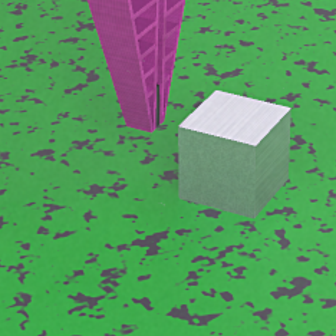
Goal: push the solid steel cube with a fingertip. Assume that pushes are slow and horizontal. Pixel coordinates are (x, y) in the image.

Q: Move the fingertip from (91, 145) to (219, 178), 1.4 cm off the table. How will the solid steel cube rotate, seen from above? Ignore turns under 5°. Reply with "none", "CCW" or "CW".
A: CCW
